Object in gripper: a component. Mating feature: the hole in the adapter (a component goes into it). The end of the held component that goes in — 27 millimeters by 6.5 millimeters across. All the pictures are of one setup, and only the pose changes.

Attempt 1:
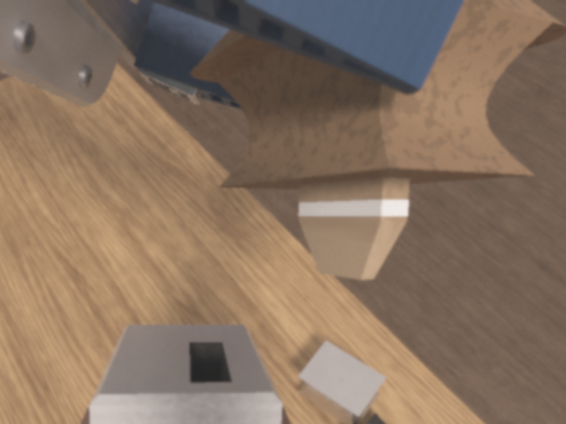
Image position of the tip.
[344, 275]

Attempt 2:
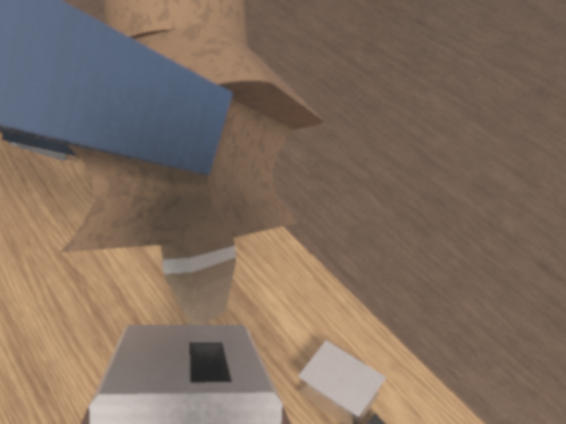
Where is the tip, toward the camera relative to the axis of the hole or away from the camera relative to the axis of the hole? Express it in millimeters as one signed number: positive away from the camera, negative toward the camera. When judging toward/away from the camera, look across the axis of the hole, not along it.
5.7
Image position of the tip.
[208, 317]

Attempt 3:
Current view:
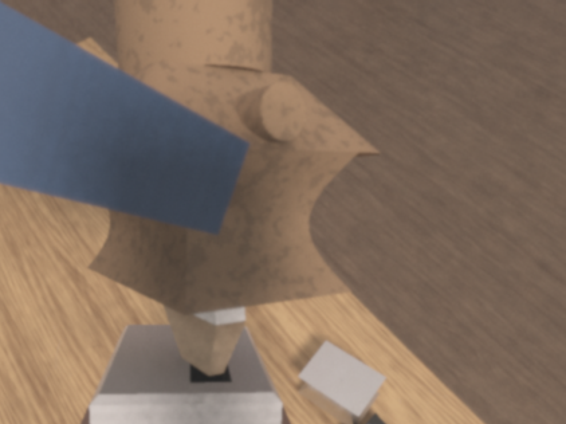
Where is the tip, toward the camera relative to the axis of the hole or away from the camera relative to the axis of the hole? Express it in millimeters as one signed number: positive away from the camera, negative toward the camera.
-4.4
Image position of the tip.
[201, 364]

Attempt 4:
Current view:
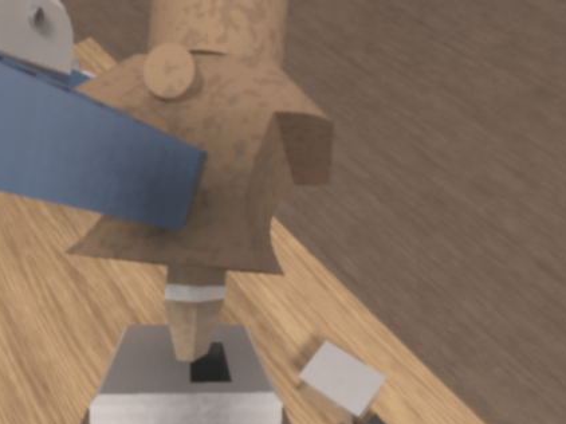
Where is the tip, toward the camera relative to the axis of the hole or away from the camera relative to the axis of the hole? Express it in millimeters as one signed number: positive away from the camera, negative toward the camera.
-4.8
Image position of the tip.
[193, 355]

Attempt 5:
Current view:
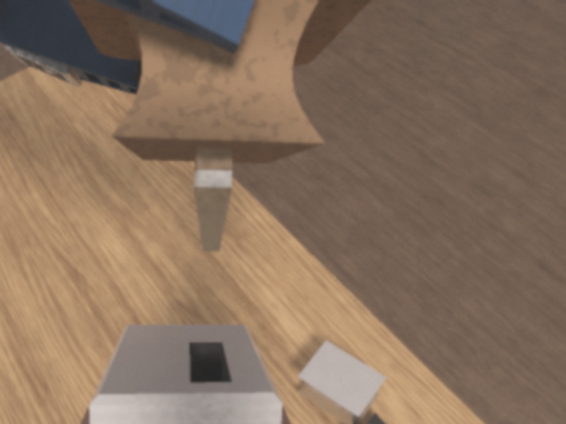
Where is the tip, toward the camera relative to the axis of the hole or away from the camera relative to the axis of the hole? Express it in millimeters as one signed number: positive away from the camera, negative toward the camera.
0.0
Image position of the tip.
[209, 247]

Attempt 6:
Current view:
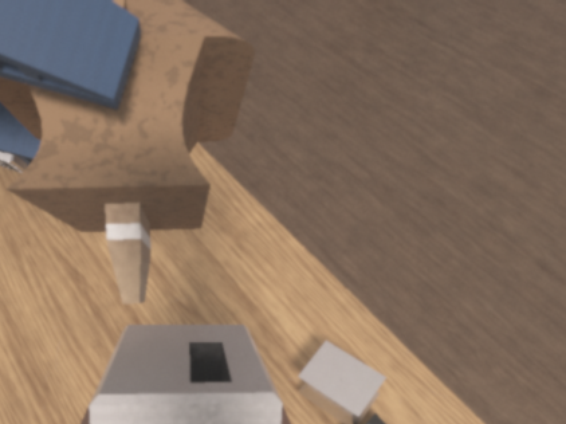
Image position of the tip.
[134, 303]

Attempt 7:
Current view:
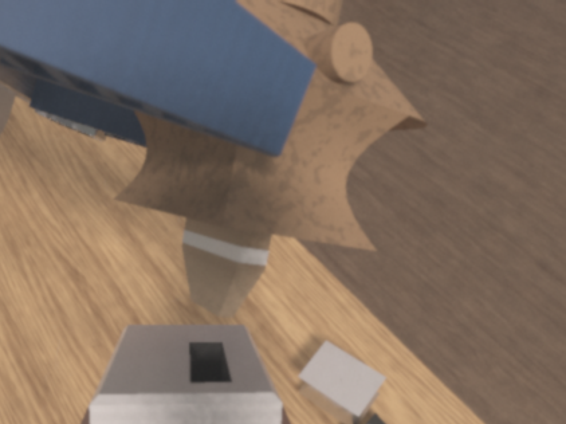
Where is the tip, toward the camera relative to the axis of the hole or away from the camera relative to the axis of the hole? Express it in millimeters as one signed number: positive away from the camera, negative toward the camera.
-0.5
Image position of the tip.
[210, 308]

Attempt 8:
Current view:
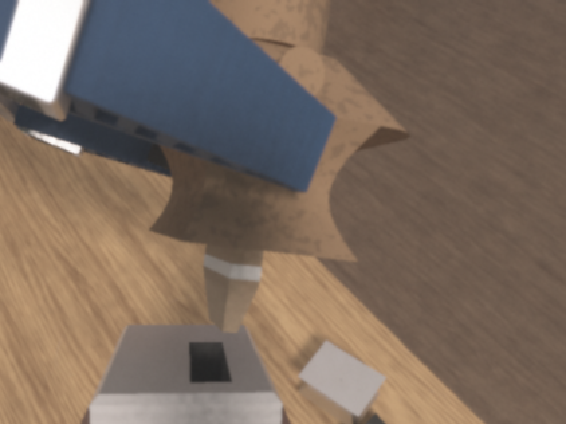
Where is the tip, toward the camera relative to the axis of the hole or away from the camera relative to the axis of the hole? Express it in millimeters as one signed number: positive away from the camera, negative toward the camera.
4.4
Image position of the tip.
[222, 325]
